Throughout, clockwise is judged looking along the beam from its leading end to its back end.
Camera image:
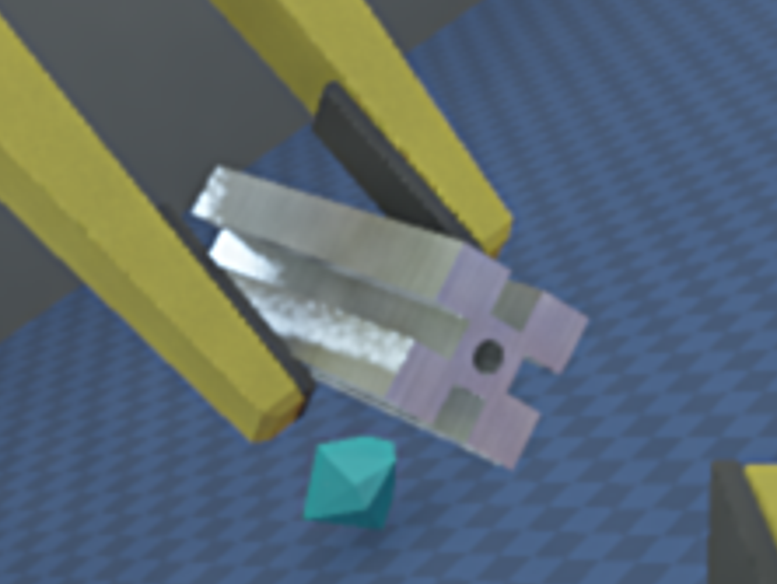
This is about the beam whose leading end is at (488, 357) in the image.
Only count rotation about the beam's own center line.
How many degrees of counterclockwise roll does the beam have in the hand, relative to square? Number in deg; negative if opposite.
28
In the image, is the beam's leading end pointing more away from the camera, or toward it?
toward
